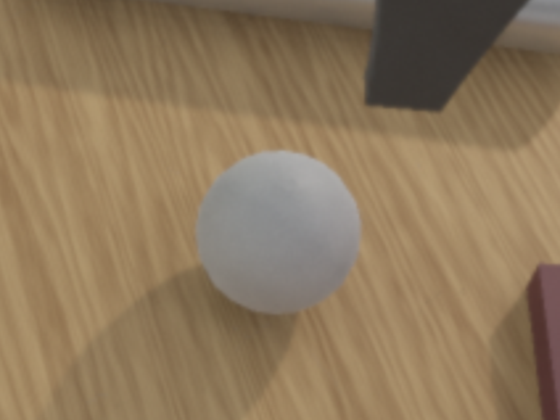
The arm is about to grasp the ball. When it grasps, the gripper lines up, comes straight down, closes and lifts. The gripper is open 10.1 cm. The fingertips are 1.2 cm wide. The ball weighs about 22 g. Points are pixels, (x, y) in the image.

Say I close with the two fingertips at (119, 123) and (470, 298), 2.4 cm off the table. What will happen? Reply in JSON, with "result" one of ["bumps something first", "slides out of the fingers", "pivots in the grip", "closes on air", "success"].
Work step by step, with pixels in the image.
Way in: clear.
The fingers overlap it by 1.7 cm from their tips.
Width at the pads: 3.9 cm
Once gripped, the pads press on it about 10° from head-on.
Weight: about 22 g
Center of mass: (277, 232), 0.6 cm horizontally from the middle of where it's gripped
The pads can hold that.
Answer: {"result": "success"}
